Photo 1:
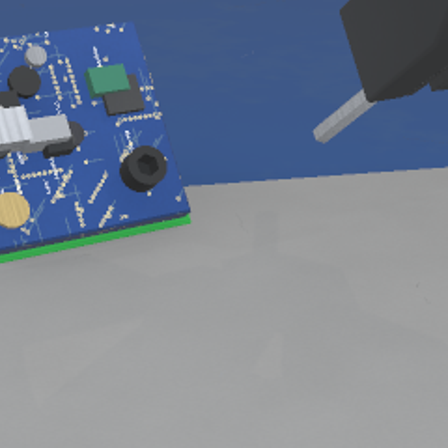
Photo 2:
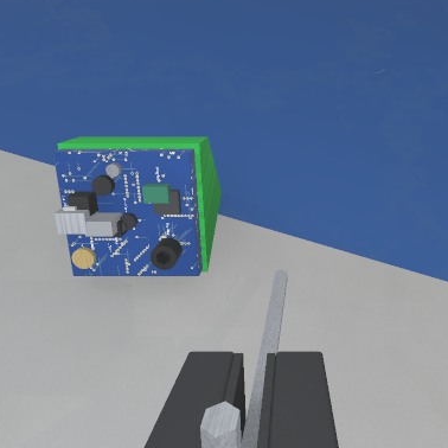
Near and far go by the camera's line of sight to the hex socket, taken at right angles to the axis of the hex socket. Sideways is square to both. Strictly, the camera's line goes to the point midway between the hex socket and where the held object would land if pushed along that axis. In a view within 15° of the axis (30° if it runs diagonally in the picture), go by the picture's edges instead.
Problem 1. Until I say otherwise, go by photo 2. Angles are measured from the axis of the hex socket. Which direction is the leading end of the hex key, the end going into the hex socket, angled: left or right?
right

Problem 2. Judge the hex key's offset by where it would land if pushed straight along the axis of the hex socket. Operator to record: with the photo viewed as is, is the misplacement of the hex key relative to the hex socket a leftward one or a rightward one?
Rightward

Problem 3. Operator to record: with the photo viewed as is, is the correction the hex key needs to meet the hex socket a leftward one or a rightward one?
Leftward
